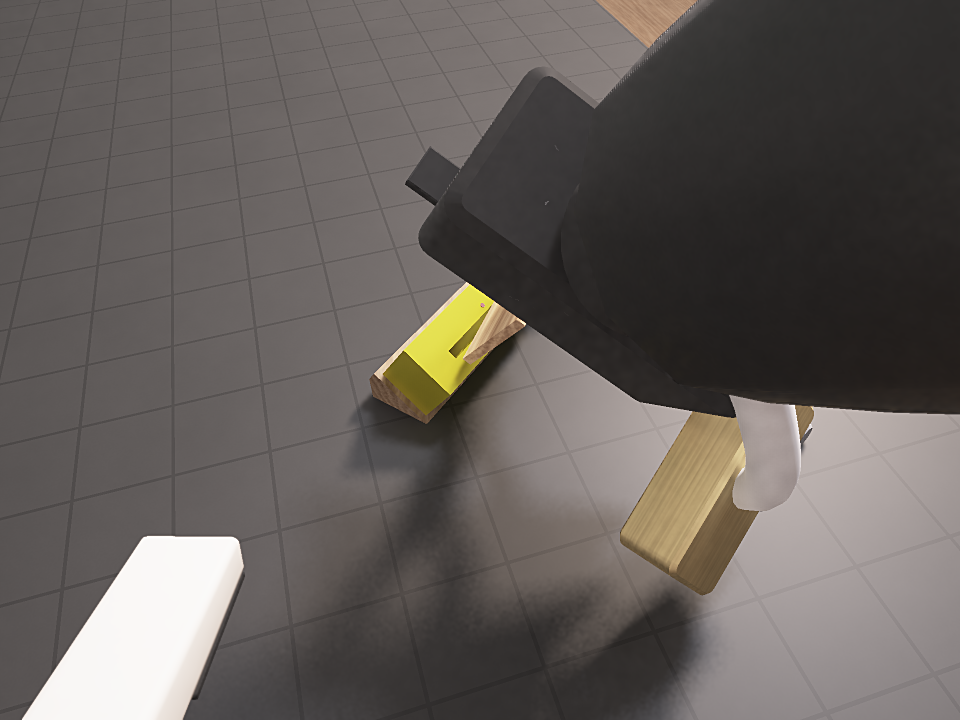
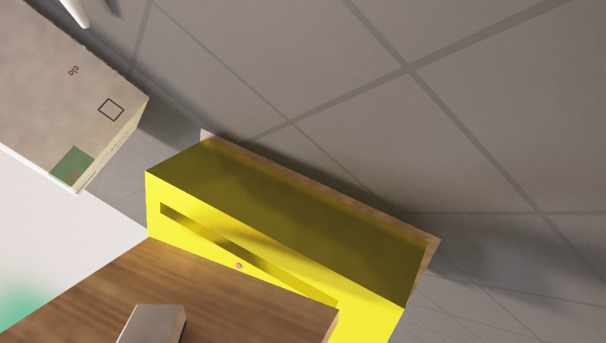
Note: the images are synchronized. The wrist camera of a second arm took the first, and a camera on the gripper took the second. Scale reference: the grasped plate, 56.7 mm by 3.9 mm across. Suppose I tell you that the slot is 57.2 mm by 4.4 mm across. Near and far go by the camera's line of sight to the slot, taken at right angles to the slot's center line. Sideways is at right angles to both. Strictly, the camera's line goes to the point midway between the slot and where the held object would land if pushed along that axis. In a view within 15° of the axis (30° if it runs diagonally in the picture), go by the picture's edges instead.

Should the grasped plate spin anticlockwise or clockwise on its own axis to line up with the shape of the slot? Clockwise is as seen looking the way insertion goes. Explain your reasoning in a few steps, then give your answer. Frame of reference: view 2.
Across its leading end, its midline runs from (151, 241) to (339, 315)
Matched to the slot, that would run from (149, 224) to (334, 333)
So it's rolled about 12° anticlockwise
=> Clockwise
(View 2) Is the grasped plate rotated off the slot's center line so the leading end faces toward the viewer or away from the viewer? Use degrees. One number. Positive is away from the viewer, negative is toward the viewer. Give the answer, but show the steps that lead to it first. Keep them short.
Leading end at (234, 274)
10 mm back along its center line: (208, 299)
If it were straight, that would be at (208, 301)
The difference has a component of 1.3 px toward the viewer
At about 2.3 px/mm, that's 1.3 / 2.3 = 0.6 mm
Its rear end leans asin(0.6 / 10) = 3° that way, so its leading end points away from the viewer
=> +3
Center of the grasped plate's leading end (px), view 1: (494, 310)
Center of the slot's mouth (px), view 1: (490, 313)
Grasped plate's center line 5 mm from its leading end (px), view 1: (500, 305)
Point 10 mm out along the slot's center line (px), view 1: (501, 303)
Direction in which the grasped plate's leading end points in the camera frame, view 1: [-0.47, 0.33, 0.82]
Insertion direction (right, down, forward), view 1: [-0.43, 0.37, 0.83]
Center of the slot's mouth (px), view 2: (241, 252)
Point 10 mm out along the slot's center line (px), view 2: (217, 276)
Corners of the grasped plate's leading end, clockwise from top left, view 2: (150, 236), (339, 308), (338, 321), (151, 247)
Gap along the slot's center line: 7.0 mm
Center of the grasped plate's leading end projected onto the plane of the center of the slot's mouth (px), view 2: (249, 257)
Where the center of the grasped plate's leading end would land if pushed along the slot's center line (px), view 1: (486, 317)
